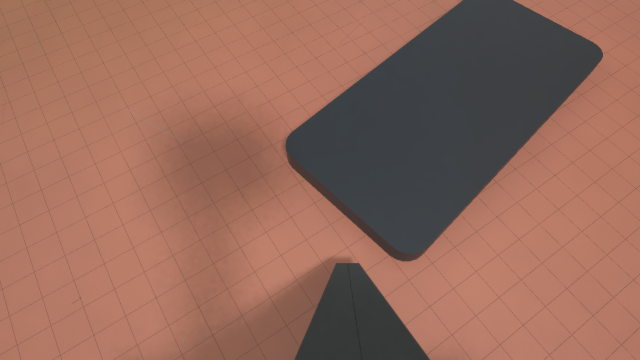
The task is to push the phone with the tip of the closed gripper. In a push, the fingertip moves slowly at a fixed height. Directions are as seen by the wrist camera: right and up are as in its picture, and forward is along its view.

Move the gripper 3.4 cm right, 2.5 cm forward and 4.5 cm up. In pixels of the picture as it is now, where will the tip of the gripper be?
(418, 157)

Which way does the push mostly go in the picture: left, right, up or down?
up

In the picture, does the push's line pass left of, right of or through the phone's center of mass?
Through it

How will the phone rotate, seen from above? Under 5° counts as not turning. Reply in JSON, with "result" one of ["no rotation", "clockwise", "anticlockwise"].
{"result": "no rotation"}
